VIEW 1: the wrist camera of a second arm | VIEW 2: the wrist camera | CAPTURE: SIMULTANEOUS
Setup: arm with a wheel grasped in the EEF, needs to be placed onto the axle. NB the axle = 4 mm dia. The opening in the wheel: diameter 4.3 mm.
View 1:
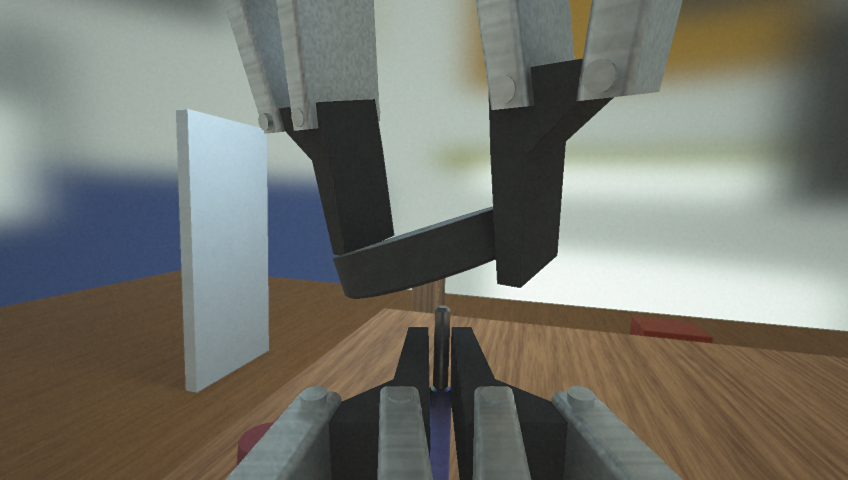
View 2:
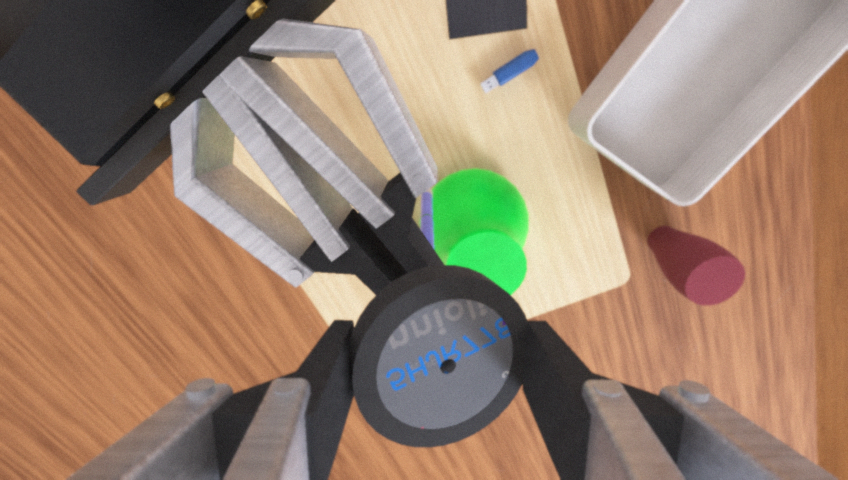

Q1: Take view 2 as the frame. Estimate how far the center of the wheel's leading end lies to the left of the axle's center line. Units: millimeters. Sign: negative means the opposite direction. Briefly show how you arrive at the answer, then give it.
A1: Leading end at [435, 346], axle at [427, 324]
Gap along the axis ≈ 10.2 mm
Pushed straight on, it lands at [434, 324]
Its miss has a component of 7.4 px to the right
Scale that way ≈ 3.37 px/mm
Offset = 7.4 / 3.37 = 2.2 mm
Answer: -2.2
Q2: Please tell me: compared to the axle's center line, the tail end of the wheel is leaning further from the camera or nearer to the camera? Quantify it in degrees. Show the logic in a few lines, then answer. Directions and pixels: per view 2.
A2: Leading end at [435, 346]
10 mm back along its center line: [448, 366]
If it were straight, that would be at [436, 372]
The difference has a component of 4.2 px nearer to the camera
At about 3.11 px/mm, that's 4.2 / 3.11 = 1.4 mm
Its tail end leans asin(1.4 / 10) = 8° that way, so its leading end points further from the camera
Answer: nearer, 8°
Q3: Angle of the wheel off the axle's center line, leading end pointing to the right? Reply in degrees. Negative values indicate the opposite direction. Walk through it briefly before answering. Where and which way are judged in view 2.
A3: Leading end at [435, 346]
10 mm back along its center line: [448, 366]
If it were straight, that would be at [436, 372]
The difference has a component of 12.2 px to the right
At about 3.98 px/mm, that's 12.2 / 3.98 = 3.1 mm
Its tail end leans asin(3.1 / 10) = 18° that way, so its leading end points to the left
Answer: -18
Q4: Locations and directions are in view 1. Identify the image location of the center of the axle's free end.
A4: [442, 306]
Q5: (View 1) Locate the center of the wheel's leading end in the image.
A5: [436, 266]
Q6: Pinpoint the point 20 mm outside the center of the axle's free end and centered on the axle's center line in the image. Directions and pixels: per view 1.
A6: [445, 228]
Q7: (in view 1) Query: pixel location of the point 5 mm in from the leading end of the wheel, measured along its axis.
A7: [430, 247]
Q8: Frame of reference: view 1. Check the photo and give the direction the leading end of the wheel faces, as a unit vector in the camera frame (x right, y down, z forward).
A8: [0.30, 0.95, 0.06]
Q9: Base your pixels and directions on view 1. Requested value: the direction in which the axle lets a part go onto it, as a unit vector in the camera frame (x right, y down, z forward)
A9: [-0.02, 0.99, 0.14]
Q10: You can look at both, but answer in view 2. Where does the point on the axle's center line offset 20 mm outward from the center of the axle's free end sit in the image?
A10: [427, 372]
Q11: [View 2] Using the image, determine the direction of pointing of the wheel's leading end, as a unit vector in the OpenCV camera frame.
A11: [-0.30, -0.26, 0.92]
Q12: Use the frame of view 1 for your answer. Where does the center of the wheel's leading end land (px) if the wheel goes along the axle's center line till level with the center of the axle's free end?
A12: [435, 305]
